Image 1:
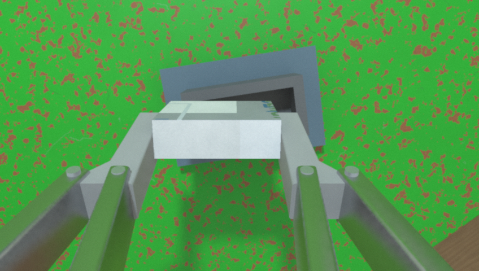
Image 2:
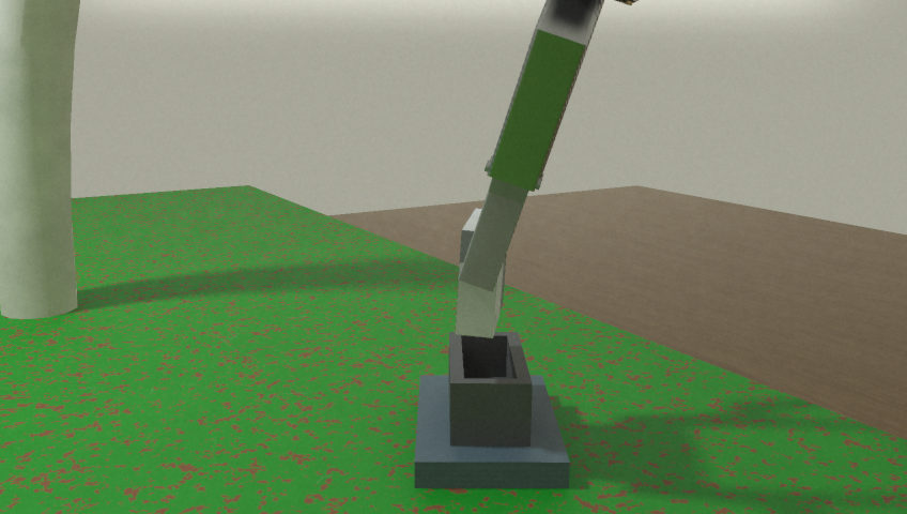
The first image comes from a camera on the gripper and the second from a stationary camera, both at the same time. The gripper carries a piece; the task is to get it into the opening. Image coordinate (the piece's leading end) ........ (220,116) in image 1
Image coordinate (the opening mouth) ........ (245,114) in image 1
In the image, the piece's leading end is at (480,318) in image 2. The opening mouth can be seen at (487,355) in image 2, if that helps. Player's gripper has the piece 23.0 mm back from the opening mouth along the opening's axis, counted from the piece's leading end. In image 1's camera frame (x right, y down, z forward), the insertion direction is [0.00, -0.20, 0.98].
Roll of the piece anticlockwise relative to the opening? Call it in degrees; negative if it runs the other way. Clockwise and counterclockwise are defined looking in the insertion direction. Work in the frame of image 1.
-9
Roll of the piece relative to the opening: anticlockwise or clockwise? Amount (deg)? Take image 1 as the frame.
clockwise, 9°
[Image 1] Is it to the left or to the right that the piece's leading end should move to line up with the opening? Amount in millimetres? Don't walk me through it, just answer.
right, 13.8 mm
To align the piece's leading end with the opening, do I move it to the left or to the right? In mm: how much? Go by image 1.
right, 13.8 mm
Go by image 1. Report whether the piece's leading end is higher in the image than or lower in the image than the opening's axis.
higher
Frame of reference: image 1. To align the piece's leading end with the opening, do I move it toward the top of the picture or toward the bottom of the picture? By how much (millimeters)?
down, 2.3 mm
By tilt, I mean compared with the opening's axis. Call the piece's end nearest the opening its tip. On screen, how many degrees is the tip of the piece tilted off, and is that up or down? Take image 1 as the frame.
3°, up
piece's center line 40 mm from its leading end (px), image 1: (217,135)
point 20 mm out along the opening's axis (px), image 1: (246,119)
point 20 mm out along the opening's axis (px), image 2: (487,316)
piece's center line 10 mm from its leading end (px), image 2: (481,297)
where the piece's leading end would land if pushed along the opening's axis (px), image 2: (479,365)
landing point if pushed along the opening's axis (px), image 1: (222,110)
